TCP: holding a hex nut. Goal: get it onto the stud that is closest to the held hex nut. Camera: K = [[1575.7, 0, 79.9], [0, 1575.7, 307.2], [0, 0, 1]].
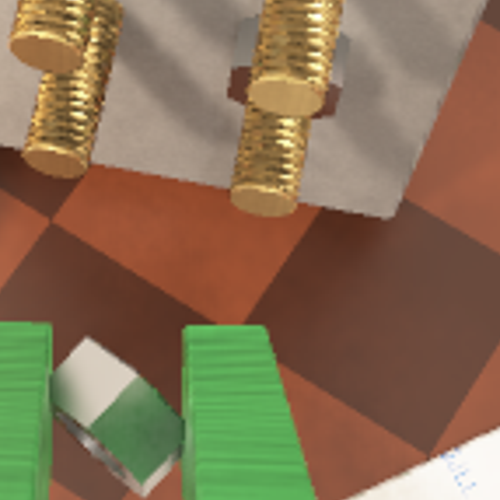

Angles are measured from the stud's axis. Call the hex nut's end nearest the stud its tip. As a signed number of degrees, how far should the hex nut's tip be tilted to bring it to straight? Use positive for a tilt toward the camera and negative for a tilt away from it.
-5°
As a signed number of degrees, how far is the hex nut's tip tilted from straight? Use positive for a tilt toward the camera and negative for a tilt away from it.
+5°
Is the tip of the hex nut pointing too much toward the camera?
Yes
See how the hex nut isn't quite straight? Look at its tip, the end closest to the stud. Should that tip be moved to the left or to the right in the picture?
Left
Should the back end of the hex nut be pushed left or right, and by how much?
Right, 31°
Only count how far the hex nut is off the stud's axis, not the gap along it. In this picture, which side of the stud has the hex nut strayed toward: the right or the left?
It has strayed toward the left.
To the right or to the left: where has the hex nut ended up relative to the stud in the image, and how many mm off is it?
To the left, 7.8 mm
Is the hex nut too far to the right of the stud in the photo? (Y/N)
N
